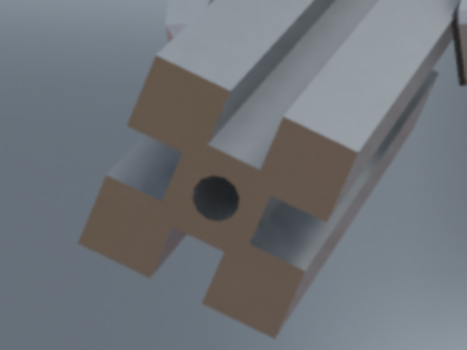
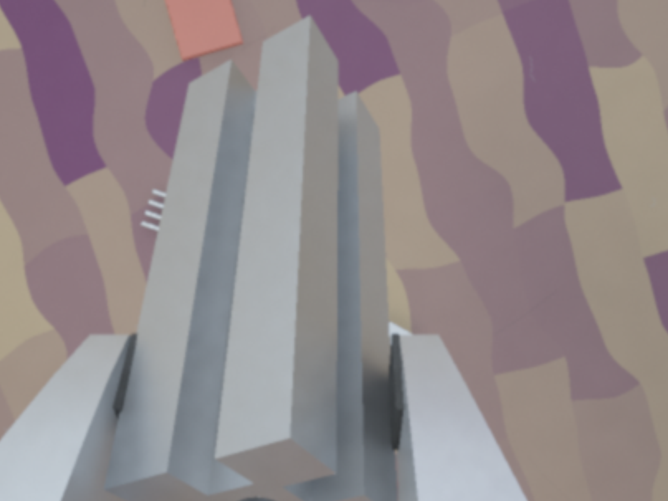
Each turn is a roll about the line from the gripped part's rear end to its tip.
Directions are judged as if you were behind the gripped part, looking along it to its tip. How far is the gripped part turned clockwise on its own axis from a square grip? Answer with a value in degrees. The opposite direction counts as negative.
-29.3

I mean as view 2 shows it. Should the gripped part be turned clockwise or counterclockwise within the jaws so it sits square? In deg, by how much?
Clockwise, 29.3 degrees

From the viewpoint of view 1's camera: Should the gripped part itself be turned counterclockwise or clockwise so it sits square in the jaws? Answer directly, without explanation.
Counterclockwise

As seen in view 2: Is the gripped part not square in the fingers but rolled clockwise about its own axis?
No
